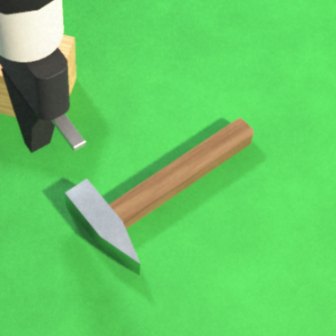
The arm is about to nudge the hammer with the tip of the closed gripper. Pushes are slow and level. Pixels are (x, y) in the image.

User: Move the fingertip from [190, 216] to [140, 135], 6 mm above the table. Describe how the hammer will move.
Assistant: It slides, and turns counterclockwise by about 45° (seen from above).
